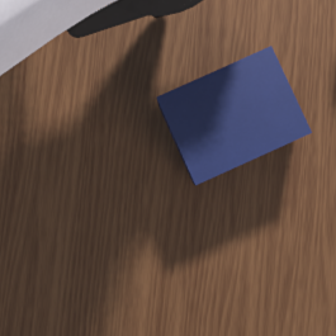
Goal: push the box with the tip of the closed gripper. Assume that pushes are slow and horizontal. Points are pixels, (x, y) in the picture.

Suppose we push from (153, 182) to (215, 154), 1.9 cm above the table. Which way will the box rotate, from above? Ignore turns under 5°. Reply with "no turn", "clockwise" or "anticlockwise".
anticlockwise
